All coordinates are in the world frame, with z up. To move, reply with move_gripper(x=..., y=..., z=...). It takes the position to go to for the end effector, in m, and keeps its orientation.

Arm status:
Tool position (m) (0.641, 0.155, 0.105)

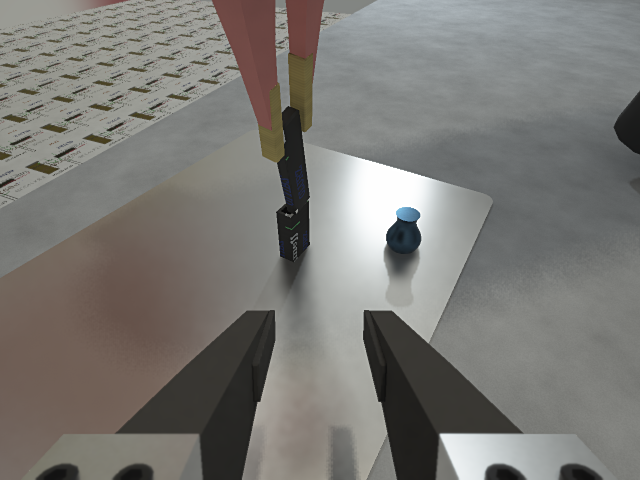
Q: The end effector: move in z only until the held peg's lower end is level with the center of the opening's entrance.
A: move_gripper(x=0.641, y=0.155, z=0.102)
